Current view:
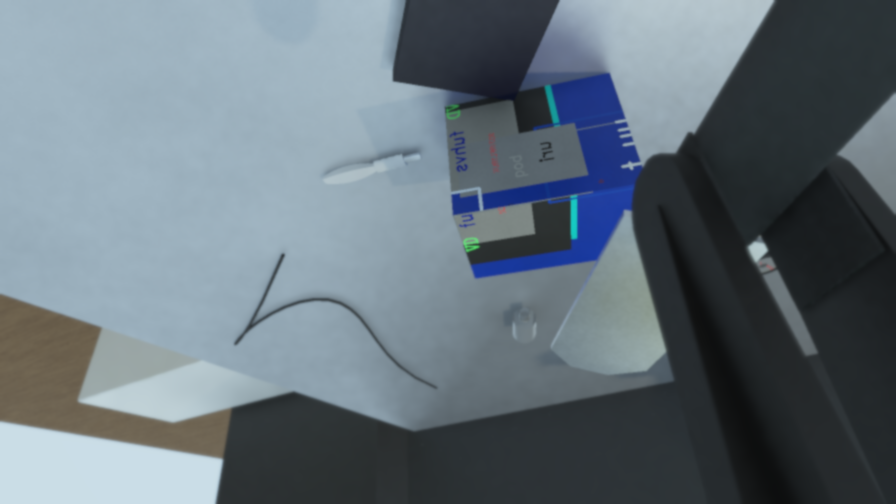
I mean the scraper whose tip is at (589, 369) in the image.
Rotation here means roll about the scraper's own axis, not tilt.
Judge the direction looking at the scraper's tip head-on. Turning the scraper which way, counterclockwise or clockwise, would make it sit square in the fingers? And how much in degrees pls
16° clockwise

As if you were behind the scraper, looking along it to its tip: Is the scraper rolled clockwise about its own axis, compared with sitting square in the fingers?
Yes
